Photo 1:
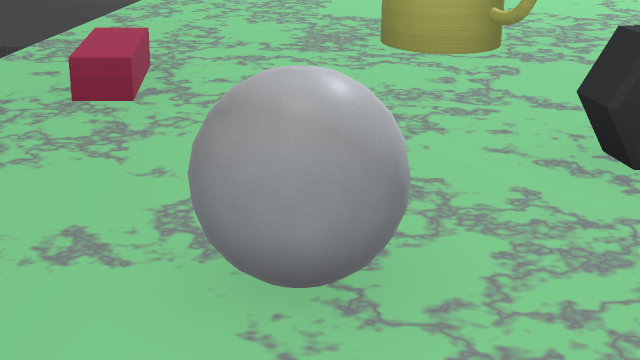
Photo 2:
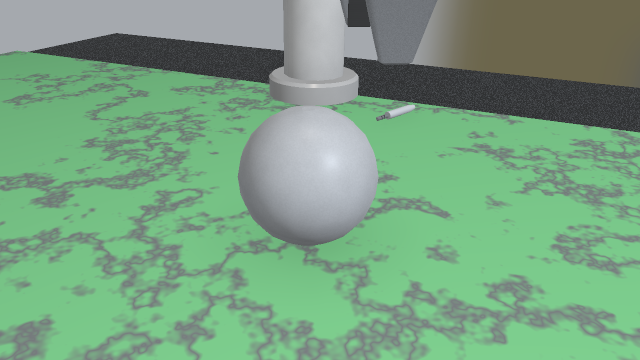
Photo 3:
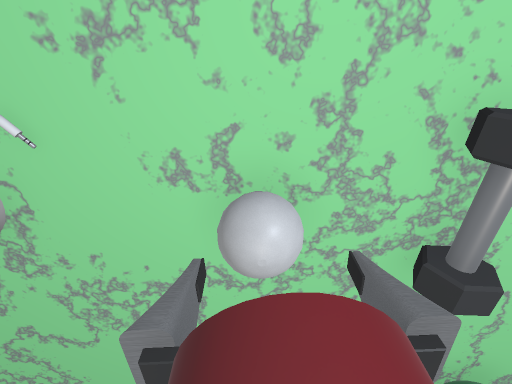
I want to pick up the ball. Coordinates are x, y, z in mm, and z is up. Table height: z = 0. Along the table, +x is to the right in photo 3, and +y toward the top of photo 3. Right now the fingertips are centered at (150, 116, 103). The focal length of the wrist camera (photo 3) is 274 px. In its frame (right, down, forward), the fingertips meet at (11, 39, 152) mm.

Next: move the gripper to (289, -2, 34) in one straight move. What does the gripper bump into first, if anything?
The dumbbell

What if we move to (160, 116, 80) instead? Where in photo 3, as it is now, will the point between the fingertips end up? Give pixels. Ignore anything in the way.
(288, 237)

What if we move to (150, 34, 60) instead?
(268, 304)
